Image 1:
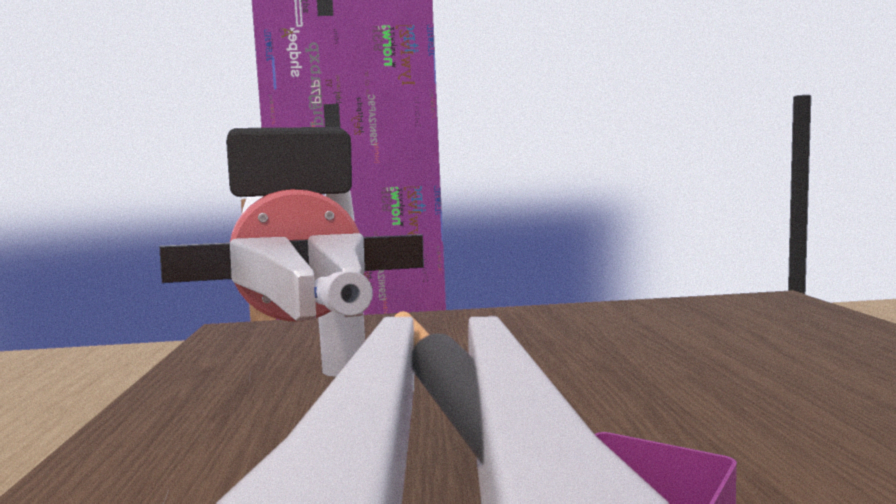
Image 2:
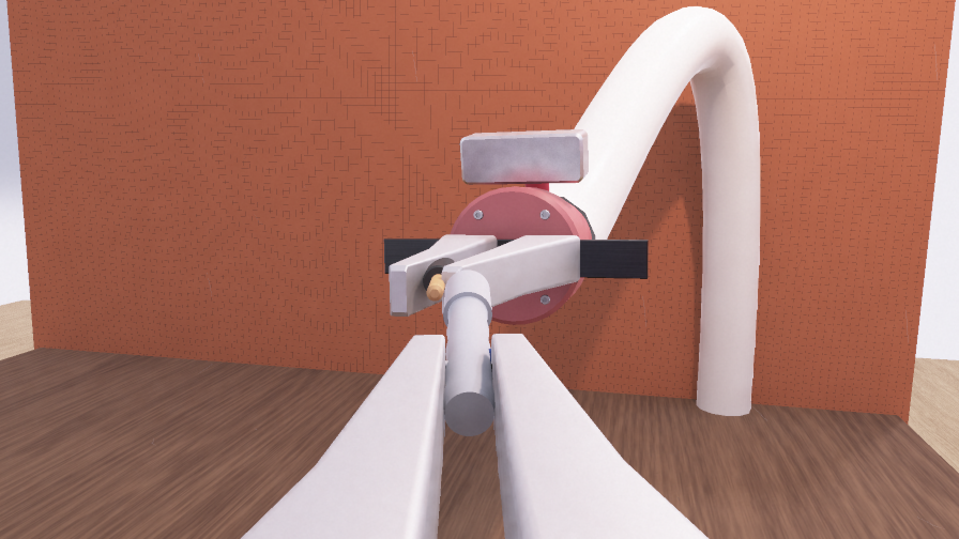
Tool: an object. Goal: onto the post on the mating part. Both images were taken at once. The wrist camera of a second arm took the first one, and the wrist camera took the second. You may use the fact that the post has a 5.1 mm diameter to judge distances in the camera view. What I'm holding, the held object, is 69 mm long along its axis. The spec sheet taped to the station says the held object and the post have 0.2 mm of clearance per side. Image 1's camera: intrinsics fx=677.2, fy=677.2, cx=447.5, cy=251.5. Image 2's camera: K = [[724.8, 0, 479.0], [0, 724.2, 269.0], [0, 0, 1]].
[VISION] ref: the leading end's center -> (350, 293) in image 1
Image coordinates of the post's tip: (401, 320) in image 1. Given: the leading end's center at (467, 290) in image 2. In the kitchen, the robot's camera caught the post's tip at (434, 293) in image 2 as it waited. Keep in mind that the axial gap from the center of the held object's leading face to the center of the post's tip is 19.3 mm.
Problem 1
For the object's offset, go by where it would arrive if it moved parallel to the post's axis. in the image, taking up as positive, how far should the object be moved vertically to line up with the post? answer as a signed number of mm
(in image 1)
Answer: -3.3 mm
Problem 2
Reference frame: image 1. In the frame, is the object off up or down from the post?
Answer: up
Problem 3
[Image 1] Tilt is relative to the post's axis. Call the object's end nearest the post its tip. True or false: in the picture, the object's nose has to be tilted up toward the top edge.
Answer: False
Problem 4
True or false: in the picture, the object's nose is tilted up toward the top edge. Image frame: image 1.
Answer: True
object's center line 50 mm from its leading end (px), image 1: (328, 291)
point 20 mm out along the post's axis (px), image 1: (385, 302)
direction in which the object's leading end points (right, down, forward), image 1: [0.29, -0.04, -0.96]
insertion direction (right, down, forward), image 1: [0.29, 0.16, -0.94]
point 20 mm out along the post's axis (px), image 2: (431, 303)
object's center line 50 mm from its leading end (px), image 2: (468, 370)
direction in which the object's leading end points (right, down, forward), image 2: [-0.02, -0.31, 0.95]
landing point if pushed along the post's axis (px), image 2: (467, 282)
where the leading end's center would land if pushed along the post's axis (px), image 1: (362, 310)
